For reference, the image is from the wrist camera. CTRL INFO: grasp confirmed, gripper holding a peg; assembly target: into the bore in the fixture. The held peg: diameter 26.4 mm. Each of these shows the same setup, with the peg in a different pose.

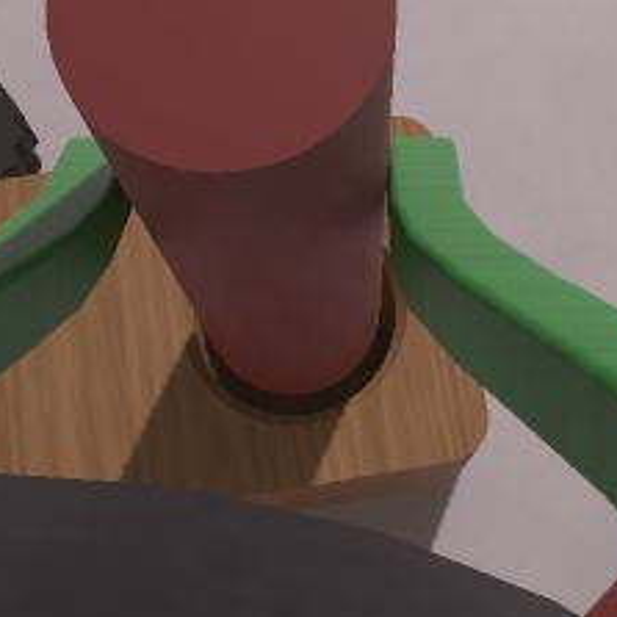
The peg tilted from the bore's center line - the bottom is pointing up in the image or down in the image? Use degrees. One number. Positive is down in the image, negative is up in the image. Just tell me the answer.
0
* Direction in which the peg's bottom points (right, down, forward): [0.00, 0.31, 0.95]
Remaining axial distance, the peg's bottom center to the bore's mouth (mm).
Hard to tell when looking along the axis: roughly 0 to 11 mm. A look from the side would help.

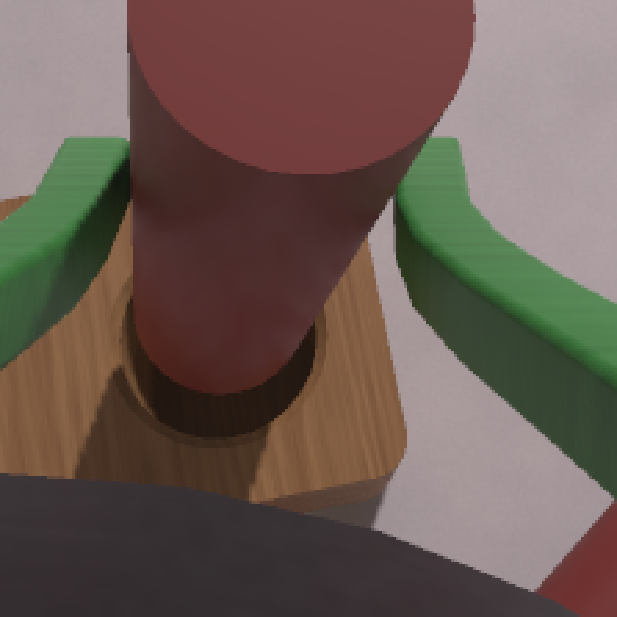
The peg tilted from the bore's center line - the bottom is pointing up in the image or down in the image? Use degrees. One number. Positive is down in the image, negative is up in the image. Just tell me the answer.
0
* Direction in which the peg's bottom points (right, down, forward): [-0.14, 0.31, 0.94]
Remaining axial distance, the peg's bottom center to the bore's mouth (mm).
Hard to tell when looking along the axis: roughly 0 to 20 mm. A look from the side would help.

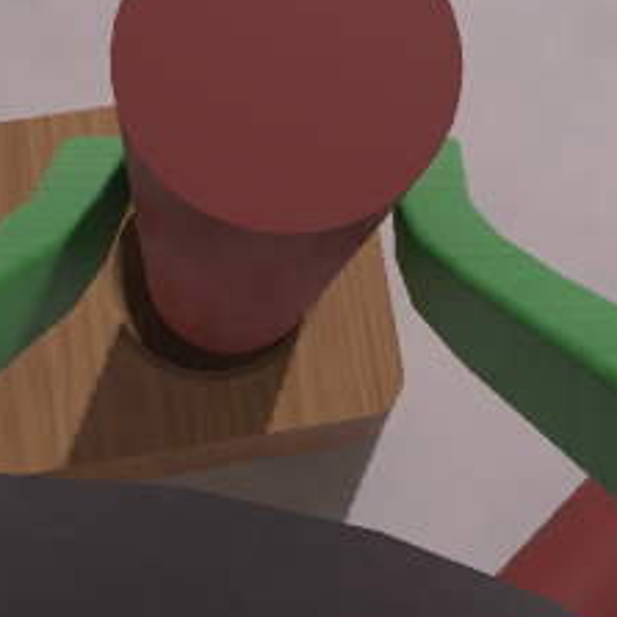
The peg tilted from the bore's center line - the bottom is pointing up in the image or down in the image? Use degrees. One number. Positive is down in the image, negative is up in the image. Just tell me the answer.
-4
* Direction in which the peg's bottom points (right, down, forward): [-0.12, 0.22, 0.97]
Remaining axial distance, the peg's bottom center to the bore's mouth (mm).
Hard to tell when looking along the axis: roughly 0 to 11 mm. A look from the side would help.

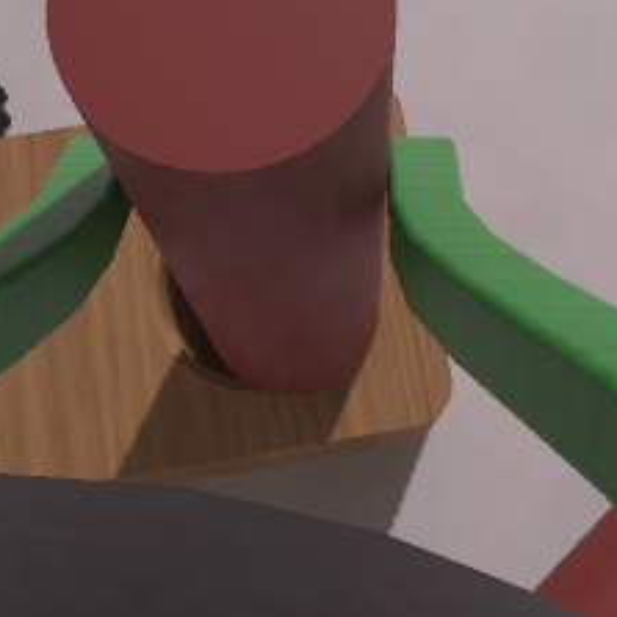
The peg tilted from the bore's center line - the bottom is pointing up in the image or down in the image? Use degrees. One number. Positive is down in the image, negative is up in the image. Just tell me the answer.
+3
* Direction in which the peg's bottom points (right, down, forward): [0.00, 0.31, 0.95]
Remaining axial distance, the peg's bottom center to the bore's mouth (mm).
Hard to tell when looking along the axis: roughly 0 to 9 mm. A look from the side would help.

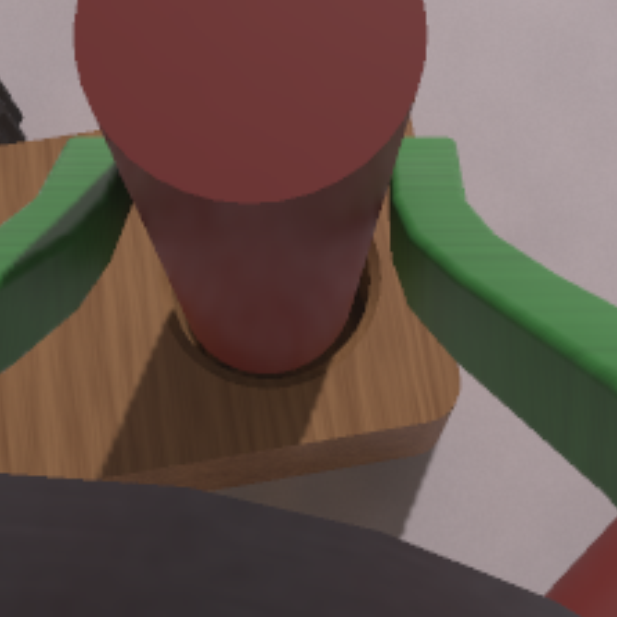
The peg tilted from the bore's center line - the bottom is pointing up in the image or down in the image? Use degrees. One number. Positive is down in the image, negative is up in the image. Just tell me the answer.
-3
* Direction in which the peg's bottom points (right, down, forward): [-0.05, 0.27, 0.96]
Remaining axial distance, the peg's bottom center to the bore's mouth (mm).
Hard to tell when looking along the axis: roughly 0 to 14 mm. A look from the side would help.

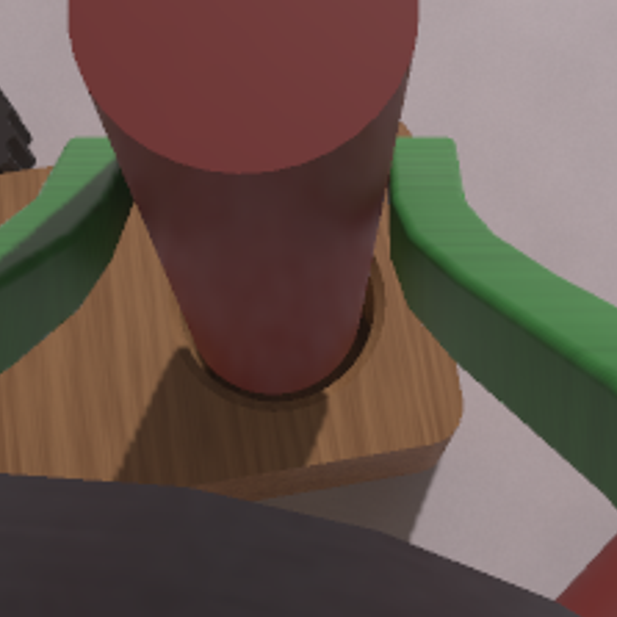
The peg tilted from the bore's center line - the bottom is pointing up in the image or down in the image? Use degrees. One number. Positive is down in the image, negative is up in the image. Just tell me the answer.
0
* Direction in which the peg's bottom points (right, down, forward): [-0.04, 0.31, 0.95]
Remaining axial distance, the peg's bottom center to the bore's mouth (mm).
Hard to tell when looking along the axis: roughly 0 to 20 mm. A look from the side would help.

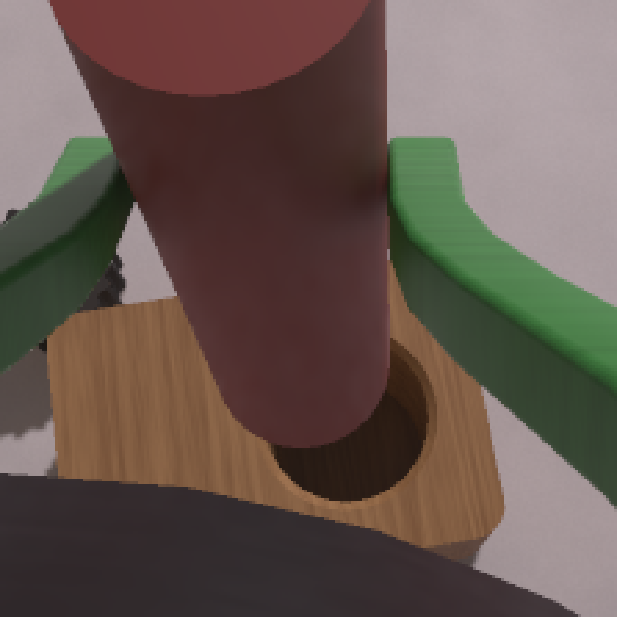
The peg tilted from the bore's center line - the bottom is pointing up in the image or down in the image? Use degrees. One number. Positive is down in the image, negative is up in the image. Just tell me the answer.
+4
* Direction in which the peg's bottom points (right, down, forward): [0.02, 0.41, 0.91]
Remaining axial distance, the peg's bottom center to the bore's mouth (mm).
Hard to tell when looking along the axis: roughly 43 to 73 mm. A look from the side would help.

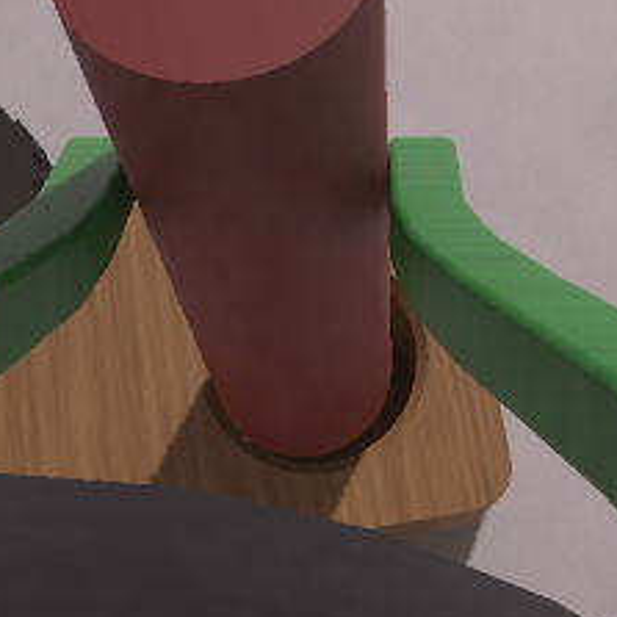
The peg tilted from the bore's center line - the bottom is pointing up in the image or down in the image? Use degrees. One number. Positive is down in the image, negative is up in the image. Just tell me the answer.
+8
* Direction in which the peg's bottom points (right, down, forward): [0.02, 0.43, 0.90]
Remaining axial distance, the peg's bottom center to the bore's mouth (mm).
Hard to tell when looking along the axis: roughly 0 to 11 mm. A look from the side would help.
